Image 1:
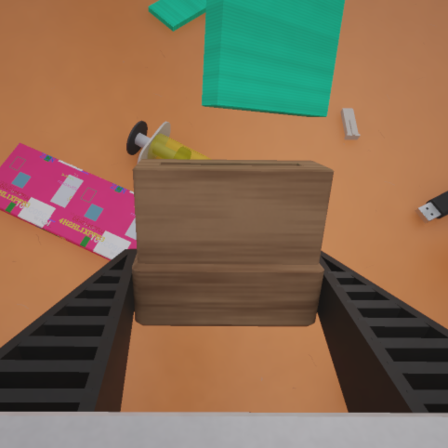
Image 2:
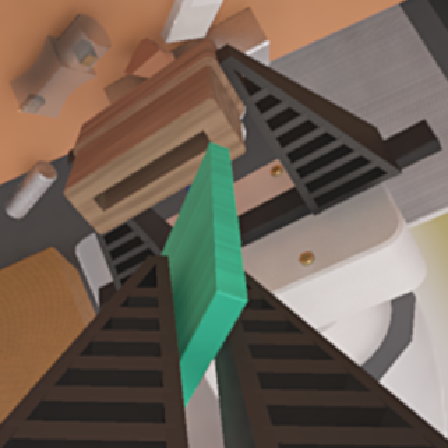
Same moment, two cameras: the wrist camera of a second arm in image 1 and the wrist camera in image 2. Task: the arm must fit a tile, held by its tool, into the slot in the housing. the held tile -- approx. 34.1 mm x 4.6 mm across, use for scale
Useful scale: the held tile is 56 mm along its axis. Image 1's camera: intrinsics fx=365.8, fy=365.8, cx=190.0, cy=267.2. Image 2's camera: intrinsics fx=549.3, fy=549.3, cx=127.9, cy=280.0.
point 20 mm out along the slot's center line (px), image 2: [145, 216]
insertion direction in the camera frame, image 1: [-0.01, 0.92, 0.40]
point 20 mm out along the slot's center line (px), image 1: [234, 72]
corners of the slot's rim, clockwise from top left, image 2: [92, 198], [203, 130], [213, 146], [103, 211]
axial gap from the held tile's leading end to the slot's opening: 11.9 mm
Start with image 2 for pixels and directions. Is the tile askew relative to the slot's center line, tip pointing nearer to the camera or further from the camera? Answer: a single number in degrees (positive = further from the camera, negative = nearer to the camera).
4
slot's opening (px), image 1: [230, 163]
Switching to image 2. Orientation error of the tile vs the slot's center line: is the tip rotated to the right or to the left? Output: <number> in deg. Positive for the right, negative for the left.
1
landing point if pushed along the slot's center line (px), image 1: [265, 169]
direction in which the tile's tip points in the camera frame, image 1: [-0.04, 0.94, 0.34]
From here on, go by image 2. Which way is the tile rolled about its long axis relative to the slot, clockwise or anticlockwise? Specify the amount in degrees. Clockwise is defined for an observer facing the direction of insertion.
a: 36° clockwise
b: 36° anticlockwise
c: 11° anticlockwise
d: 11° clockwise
b
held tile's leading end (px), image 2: [191, 208]
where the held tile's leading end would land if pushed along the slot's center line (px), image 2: [191, 183]
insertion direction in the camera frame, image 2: [0.09, -0.64, 0.77]
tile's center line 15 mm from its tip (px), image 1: [279, 30]
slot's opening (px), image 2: [150, 173]
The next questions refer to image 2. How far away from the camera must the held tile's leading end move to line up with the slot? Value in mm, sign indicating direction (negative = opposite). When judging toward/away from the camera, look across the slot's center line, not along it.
-2.4
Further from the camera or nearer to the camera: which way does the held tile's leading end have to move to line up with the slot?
nearer
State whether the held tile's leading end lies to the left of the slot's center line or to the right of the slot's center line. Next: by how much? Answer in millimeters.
right, 10.7 mm
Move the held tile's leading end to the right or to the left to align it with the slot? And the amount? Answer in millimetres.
left, 10.7 mm
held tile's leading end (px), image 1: [270, 112]
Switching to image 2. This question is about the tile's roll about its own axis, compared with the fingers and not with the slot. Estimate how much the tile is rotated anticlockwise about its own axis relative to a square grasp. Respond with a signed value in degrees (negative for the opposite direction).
-17
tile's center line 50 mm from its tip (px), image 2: [188, 350]
